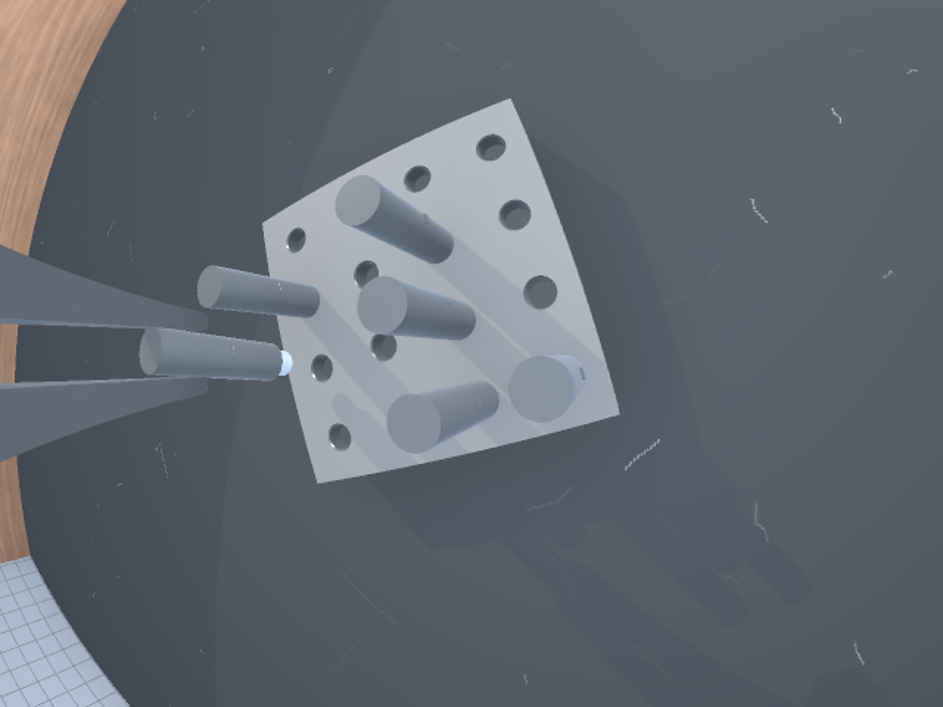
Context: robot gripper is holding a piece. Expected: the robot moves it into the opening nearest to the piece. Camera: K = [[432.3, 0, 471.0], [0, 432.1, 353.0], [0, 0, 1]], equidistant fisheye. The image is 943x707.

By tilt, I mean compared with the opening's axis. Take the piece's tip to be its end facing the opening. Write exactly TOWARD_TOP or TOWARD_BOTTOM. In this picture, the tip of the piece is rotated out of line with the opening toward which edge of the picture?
TOWARD_BOTTOM
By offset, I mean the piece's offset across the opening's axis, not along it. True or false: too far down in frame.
False
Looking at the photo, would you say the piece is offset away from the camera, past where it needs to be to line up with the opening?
Yes
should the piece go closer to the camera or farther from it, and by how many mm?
closer to the camera, 6.3 mm
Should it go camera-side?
Yes.
